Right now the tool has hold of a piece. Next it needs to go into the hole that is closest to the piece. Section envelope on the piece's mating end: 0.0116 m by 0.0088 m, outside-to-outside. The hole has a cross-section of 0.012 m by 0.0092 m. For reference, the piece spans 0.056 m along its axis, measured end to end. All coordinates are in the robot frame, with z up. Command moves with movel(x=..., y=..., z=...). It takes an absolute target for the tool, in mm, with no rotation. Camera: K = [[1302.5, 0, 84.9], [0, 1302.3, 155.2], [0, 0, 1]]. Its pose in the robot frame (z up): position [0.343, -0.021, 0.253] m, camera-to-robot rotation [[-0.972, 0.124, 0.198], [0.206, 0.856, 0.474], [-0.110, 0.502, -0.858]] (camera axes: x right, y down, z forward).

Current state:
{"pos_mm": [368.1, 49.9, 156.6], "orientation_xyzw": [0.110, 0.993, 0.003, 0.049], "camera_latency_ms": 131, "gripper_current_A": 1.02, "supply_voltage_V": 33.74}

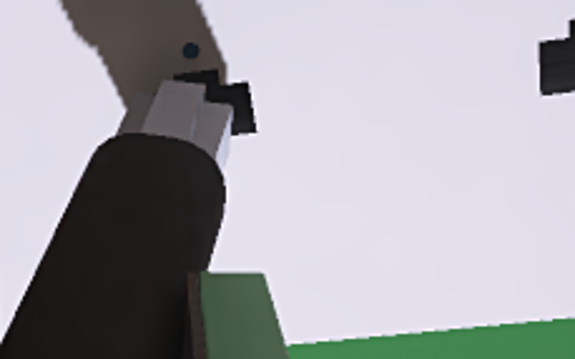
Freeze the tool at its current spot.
movel(x=368.1, y=49.9, z=156.6)
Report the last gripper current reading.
1.02 A
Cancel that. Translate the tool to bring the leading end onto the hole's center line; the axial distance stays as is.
movel(x=365.9, y=50.5, z=156.6)
